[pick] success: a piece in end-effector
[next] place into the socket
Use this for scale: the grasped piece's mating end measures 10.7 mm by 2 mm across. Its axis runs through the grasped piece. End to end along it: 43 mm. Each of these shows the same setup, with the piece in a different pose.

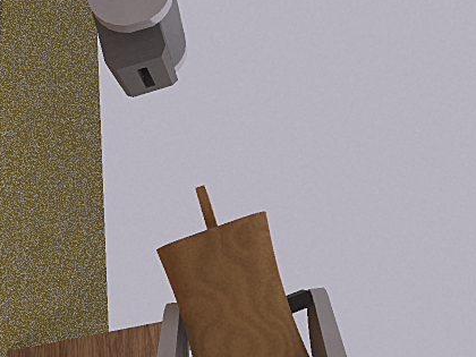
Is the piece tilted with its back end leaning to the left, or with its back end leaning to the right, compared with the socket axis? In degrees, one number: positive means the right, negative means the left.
0
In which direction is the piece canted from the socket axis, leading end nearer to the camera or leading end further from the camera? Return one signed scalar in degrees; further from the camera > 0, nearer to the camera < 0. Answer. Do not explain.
0
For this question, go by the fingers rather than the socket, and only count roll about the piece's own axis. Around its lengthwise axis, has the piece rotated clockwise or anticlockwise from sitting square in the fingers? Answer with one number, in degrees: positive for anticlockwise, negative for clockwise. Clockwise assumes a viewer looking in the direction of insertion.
0
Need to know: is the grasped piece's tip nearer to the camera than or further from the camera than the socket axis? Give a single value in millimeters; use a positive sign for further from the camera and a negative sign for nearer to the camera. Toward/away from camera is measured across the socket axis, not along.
1.6

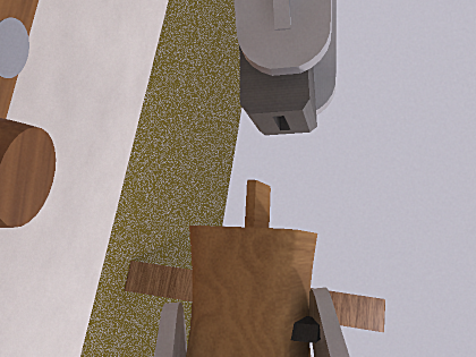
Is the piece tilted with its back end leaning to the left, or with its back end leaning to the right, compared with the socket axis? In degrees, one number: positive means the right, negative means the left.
-4
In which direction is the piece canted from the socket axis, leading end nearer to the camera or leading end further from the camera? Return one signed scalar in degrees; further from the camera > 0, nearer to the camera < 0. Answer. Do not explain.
-2
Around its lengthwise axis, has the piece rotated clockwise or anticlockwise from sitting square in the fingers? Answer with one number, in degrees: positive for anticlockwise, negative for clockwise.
19
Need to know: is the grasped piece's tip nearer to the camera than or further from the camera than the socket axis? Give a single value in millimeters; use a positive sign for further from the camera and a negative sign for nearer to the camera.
9.7

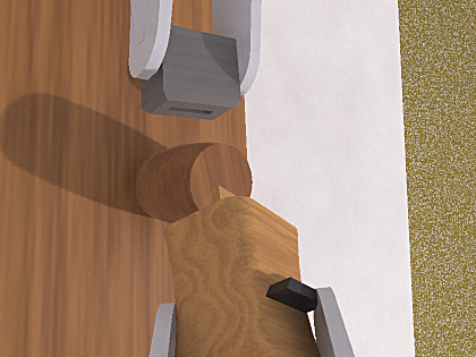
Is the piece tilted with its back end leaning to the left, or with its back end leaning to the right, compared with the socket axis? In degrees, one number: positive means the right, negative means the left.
2
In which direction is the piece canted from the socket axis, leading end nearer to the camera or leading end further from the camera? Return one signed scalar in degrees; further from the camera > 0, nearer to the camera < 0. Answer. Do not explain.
22
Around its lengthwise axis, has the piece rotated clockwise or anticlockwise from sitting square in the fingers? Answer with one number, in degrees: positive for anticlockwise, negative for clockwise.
32
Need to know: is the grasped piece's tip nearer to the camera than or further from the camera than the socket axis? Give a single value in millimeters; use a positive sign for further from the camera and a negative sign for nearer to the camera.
4.4

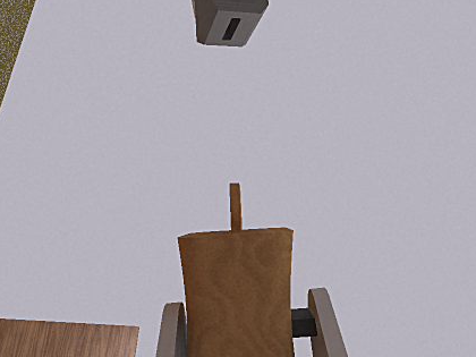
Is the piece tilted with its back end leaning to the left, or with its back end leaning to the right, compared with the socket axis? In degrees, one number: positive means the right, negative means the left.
-2
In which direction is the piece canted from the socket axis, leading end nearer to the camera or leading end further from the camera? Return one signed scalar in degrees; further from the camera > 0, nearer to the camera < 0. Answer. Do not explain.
-7
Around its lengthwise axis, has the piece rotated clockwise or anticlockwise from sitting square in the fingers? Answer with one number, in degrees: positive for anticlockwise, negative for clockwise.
1
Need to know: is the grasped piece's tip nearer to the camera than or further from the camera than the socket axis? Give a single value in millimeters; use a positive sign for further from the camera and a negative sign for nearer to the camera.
-0.4

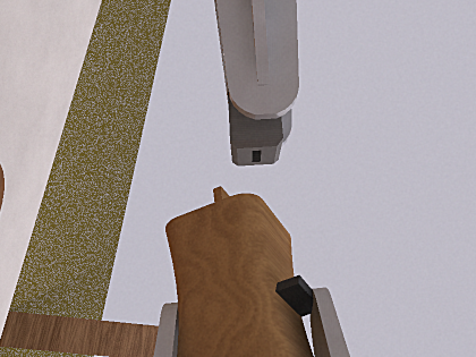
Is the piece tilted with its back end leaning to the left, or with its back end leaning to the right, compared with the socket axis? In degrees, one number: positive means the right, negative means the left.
6
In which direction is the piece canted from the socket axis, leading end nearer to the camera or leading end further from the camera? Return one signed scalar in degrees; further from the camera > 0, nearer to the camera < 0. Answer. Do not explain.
22
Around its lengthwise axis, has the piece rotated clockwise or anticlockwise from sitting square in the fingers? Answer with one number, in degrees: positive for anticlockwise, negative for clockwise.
21
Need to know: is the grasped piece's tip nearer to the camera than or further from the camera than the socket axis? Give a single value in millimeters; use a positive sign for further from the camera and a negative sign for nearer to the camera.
-8.3

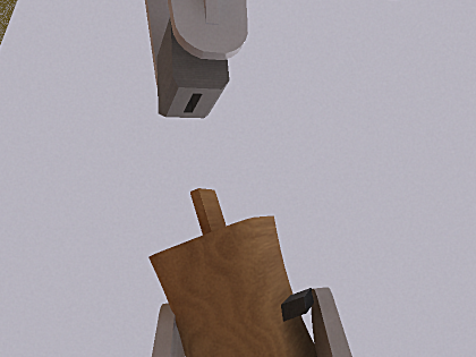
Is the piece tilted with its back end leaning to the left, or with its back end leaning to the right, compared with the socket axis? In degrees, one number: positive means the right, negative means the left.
13
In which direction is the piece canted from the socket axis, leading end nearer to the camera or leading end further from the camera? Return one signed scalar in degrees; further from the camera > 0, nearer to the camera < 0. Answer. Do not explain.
-6
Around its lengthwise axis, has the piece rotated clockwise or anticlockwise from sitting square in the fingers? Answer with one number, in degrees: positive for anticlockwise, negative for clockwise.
16
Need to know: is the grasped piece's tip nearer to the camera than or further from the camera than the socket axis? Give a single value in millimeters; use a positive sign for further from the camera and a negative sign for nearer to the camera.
-4.4

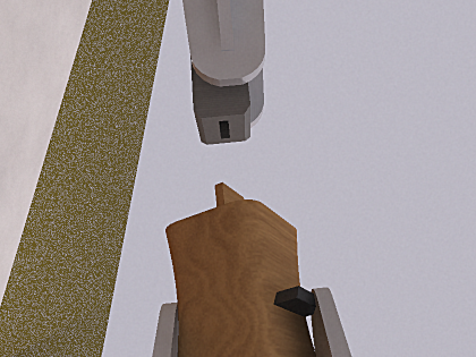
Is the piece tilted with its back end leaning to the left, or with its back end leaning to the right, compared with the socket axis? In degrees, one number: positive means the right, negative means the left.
2
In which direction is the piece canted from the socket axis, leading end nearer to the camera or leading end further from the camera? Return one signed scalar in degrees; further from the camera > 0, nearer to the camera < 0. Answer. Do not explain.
10
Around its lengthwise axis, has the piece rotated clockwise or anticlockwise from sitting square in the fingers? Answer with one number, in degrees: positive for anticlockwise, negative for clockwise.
26
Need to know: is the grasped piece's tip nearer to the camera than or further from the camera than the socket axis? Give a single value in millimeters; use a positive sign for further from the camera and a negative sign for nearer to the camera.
-0.1

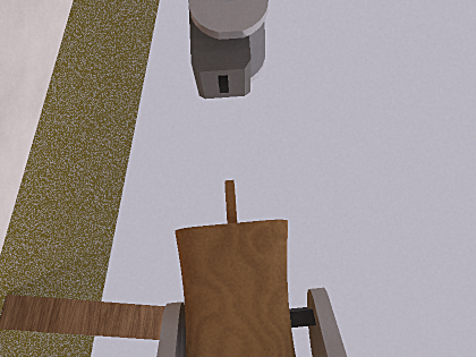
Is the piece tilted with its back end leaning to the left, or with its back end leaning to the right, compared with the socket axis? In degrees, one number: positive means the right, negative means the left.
0
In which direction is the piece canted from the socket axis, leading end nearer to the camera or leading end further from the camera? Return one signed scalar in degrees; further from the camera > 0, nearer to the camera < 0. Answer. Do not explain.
0
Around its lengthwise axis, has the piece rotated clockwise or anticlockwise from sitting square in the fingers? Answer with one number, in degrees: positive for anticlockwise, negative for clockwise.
0
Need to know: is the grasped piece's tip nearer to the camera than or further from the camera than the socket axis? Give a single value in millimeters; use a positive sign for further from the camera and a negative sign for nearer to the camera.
0.0
